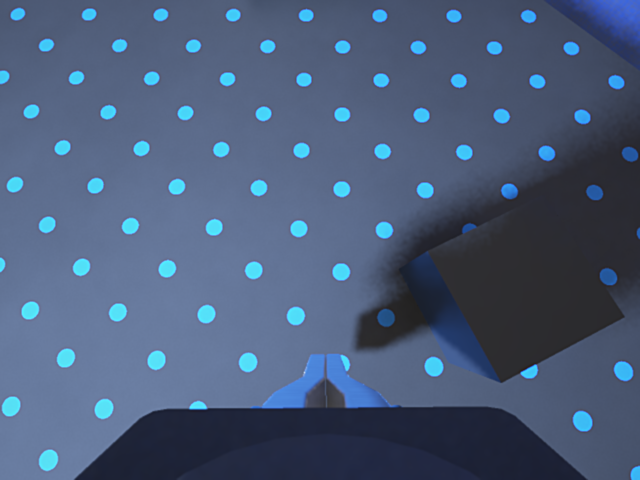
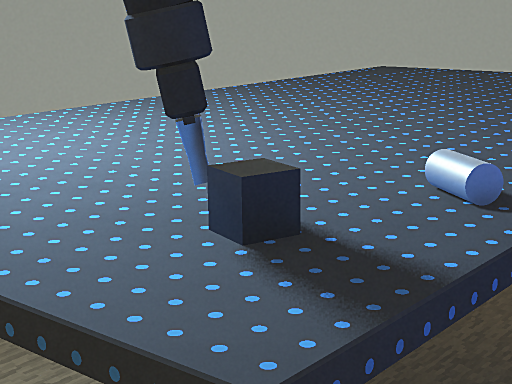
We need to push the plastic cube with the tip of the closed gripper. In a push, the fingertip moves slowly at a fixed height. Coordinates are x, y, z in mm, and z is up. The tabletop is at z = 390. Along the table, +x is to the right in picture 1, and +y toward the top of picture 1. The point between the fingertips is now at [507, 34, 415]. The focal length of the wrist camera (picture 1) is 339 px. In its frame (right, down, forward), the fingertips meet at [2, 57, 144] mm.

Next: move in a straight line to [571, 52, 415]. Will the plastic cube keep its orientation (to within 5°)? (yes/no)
no
